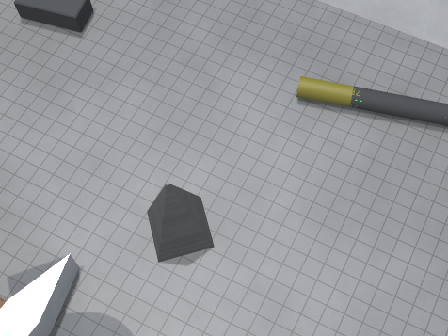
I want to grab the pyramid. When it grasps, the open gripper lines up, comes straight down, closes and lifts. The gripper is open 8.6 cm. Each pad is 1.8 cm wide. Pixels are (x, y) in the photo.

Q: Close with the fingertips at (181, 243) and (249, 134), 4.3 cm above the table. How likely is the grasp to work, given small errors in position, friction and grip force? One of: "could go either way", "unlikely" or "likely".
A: unlikely
